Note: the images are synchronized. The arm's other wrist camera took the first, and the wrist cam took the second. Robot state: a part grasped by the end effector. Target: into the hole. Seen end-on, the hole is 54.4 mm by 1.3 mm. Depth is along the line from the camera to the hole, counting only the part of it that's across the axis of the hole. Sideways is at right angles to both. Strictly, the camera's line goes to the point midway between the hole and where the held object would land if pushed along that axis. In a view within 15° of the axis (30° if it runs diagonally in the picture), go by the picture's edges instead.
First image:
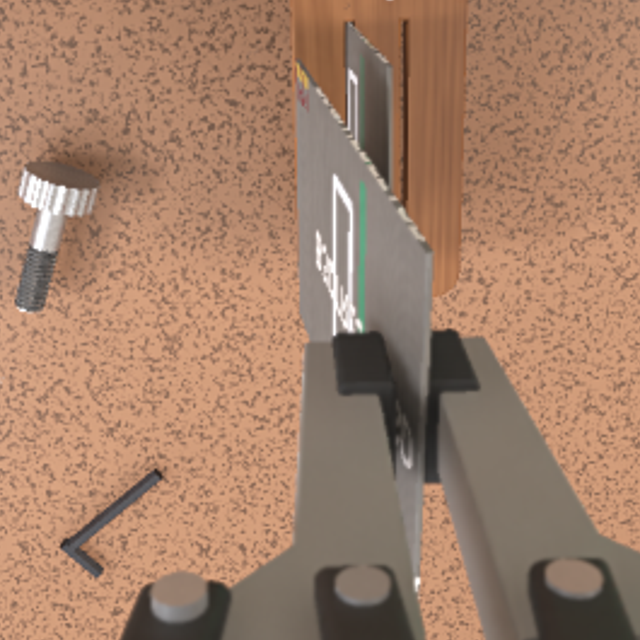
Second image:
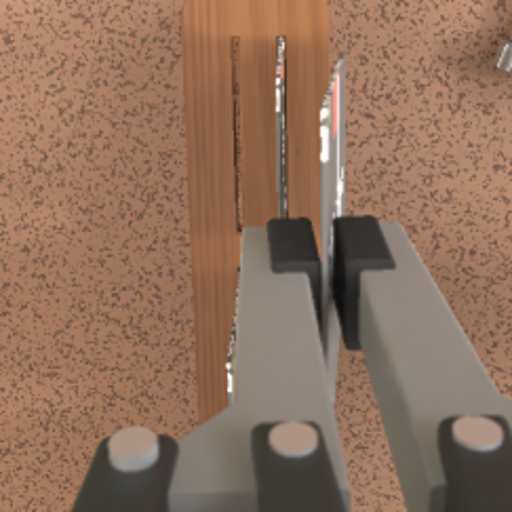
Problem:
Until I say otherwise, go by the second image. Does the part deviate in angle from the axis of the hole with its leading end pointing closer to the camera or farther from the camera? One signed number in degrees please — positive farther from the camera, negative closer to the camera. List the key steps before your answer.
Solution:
Leading end at (343, 166)
50 mm back along its center line: (334, 227)
If it were straight, that would be at (358, 249)
The difference has a component of 20.8 px closer to the camera
At about 5.23 px/mm, that's 20.8 / 5.23 = 4.0 mm
Its tail end leans asin(4.0 / 50) = 5° that way, so its leading end points farther from the camera
Answer: 5
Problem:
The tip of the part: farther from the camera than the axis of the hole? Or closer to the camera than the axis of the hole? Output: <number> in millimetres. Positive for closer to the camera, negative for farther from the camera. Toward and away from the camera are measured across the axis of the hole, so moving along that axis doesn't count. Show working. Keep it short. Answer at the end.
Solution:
The second image: leading end at (343, 166), hole at (238, 138)
The first image: leading end at (299, 192), hole at (402, 140)
Let g be the gap along the axis, d the offset away from the second image's camera, and s the offset to the right in the second image
s ≈ 26.5 mm
In the second image it looks 1.1 mm out along the axis: 0.27 g + 0.94 d - 0.2 s = 1.1
In the first image it looks -4.0 mm out along the axis: 0.31 g - 0.76 d - 0.58 s = -4.0
Solving: g = 31.3 mm, d = -2.2 mm
Answer: 2.2
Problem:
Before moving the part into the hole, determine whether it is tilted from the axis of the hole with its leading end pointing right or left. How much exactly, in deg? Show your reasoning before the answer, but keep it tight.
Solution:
Leading end at (343, 166)
50 mm back along its center line: (334, 227)
If it were straight, that would be at (358, 249)
The difference has a component of 24.8 px left
At about 5.62 px/mm, that's 24.8 / 5.62 = 4.4 mm
Its tail end leans asin(4.4 / 50) = 5° that way, so its leading end points right
Answer: right, 5°
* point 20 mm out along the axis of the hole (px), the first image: (420, 164)
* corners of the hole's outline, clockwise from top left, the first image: (400, 25), (406, 25), (404, 247), (399, 247)
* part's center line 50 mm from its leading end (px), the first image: (356, 312)
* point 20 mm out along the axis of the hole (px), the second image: (233, 159)
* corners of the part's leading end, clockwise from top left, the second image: (341, 57), (345, 57), (345, 271), (341, 271)
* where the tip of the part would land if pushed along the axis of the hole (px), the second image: (336, 132)
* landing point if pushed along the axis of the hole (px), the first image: (287, 151)
